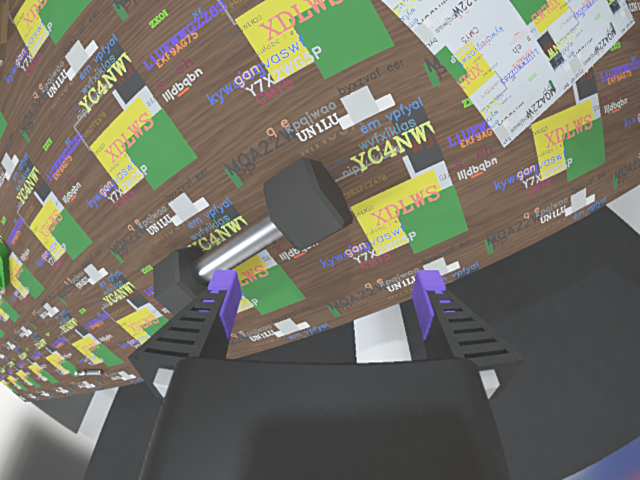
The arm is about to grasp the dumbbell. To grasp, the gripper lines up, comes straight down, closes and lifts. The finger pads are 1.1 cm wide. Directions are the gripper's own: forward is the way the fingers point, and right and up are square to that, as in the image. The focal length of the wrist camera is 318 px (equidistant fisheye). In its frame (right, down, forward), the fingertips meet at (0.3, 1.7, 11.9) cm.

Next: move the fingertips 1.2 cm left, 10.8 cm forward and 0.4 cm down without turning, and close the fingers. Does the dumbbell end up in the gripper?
No.
